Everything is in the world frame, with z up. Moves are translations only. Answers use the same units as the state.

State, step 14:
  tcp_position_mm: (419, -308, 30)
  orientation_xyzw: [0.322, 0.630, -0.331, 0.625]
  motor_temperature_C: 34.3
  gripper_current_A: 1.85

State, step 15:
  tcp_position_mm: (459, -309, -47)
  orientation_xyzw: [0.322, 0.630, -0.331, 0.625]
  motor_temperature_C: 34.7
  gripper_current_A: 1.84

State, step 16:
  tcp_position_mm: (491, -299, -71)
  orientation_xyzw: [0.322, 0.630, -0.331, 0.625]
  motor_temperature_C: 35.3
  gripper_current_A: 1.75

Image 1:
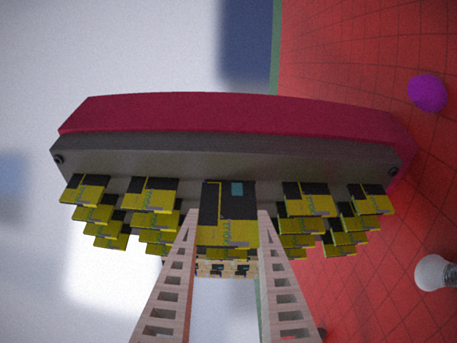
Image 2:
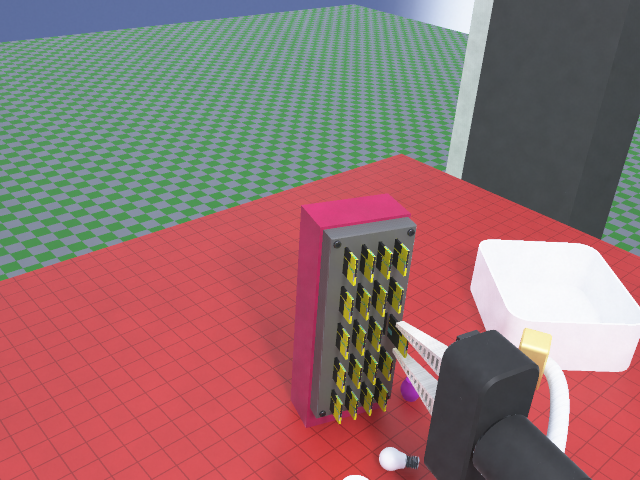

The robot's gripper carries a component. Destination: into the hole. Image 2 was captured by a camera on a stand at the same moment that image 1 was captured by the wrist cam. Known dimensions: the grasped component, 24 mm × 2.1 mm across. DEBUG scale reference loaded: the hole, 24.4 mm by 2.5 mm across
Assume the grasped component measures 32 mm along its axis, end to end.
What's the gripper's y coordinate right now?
-299 mm
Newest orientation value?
[0.322, 0.630, -0.331, 0.625]
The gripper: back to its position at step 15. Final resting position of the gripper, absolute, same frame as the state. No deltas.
(459, -309, -47)
